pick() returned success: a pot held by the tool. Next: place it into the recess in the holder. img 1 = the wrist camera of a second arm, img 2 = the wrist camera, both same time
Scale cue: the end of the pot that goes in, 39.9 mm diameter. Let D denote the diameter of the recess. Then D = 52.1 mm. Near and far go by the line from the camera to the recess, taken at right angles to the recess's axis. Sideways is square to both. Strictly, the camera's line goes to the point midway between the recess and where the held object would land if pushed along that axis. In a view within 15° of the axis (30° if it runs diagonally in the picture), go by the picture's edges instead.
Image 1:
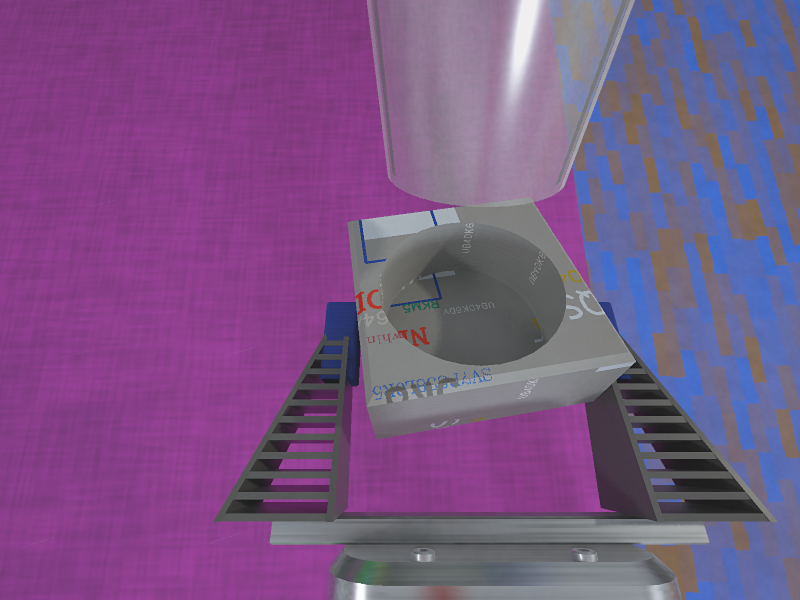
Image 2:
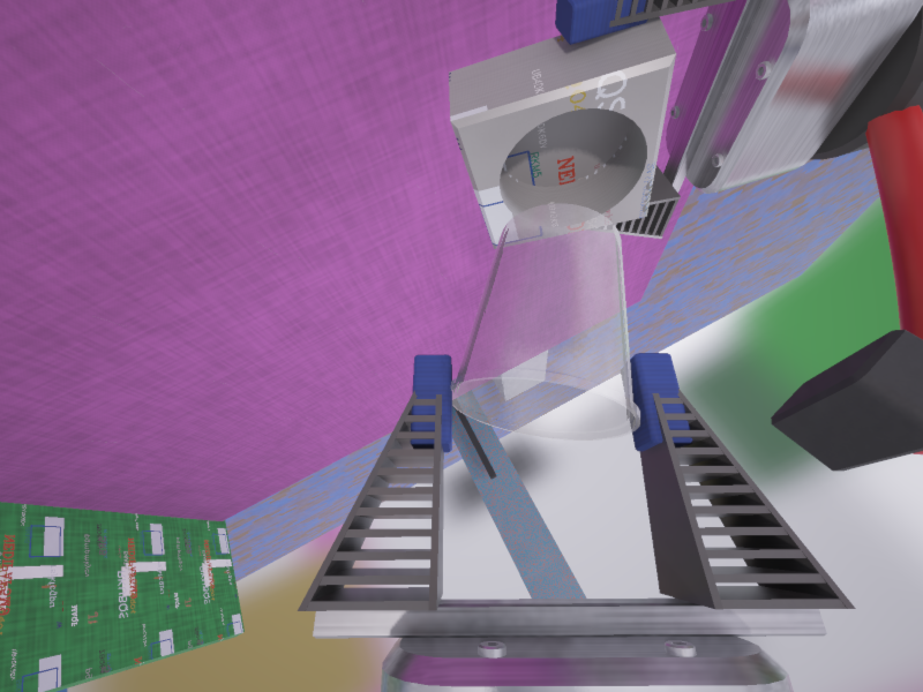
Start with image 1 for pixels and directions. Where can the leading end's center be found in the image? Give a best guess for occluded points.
[473, 170]
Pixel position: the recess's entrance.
[469, 282]
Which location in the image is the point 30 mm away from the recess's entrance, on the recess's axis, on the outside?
[486, 192]
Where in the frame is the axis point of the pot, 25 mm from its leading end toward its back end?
[489, 34]
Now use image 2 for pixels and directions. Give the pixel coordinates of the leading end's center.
[558, 247]
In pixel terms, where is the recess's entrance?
[570, 177]
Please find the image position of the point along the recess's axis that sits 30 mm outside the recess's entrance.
[584, 242]
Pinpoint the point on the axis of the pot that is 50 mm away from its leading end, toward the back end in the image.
[541, 384]
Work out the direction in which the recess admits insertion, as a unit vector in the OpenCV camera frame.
[-0.04, -0.90, 0.43]
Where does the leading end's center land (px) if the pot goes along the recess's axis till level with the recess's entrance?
[546, 183]
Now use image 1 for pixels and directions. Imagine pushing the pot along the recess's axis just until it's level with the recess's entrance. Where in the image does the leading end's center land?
[460, 260]
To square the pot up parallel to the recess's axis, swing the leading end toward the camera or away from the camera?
away
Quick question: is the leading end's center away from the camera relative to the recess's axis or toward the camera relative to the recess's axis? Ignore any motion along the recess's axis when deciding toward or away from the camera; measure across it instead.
away
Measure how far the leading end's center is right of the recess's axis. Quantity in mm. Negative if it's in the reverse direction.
-3.6
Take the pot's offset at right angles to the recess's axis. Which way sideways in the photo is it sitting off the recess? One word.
left
